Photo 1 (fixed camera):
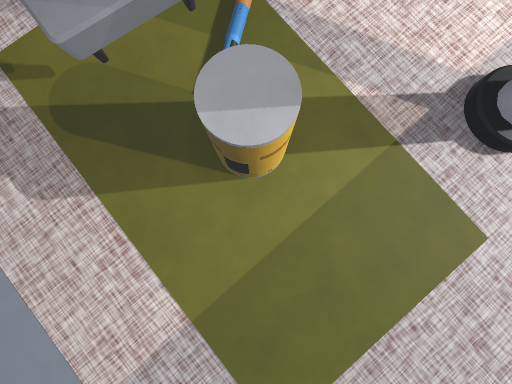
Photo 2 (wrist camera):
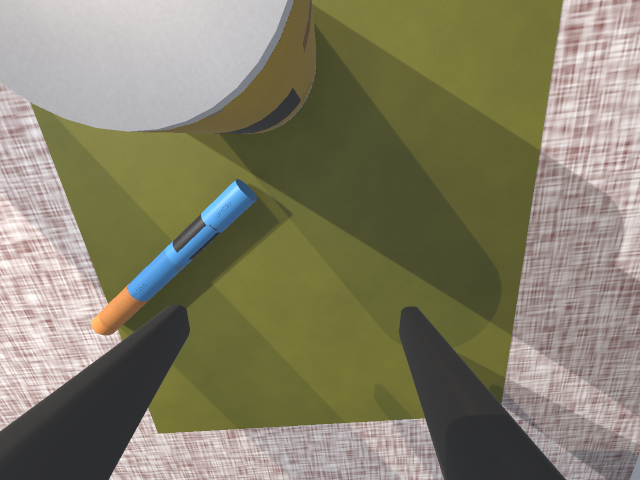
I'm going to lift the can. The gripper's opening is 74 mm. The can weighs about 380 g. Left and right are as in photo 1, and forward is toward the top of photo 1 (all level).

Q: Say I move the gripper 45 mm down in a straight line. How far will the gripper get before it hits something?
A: All the way
